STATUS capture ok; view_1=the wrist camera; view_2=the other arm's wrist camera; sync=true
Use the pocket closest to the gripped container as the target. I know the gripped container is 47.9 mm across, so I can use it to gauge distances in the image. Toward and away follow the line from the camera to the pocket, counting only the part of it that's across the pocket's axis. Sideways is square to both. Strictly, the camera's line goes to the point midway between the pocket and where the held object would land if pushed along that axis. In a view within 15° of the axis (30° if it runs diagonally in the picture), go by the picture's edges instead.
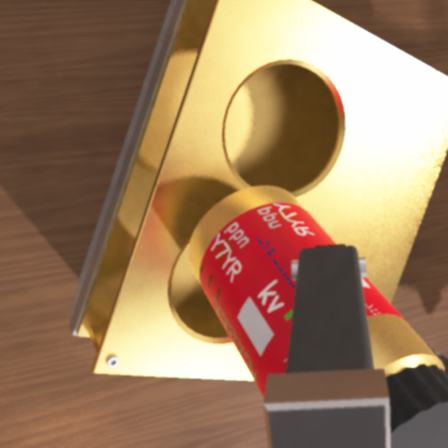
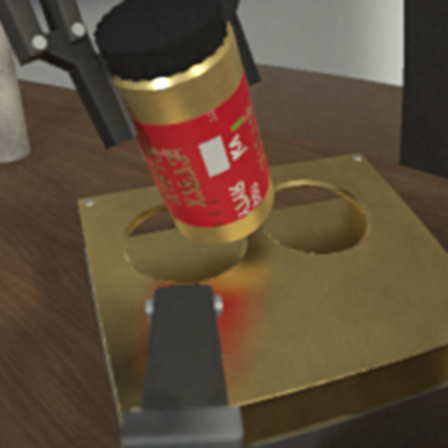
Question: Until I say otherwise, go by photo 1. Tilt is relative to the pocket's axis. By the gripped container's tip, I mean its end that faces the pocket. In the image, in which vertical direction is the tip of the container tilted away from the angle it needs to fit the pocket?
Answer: Up
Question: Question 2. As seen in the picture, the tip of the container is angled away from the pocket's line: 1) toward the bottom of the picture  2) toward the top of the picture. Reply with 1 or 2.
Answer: 2
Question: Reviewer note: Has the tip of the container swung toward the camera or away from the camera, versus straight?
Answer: The tip has swung 13° toward the camera.
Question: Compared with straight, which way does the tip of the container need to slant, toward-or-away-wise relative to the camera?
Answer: Away from the camera
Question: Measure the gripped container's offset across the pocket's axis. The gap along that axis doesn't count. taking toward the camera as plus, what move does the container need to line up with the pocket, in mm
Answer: -16 mm
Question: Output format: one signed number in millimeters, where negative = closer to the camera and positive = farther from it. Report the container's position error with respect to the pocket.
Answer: -16
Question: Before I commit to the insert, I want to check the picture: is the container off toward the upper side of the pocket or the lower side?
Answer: It's off toward the upper side in the picture.
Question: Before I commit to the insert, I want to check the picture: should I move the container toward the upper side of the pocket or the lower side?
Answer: Move it toward the lower side in the picture.
